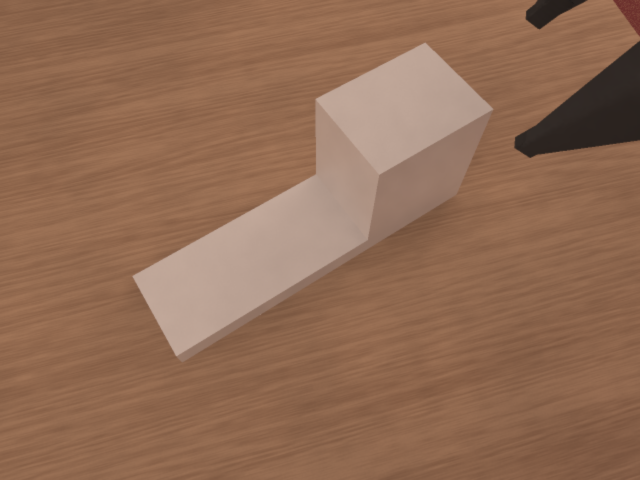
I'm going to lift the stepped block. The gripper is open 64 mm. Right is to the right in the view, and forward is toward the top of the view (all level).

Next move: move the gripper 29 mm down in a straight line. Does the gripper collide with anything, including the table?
No
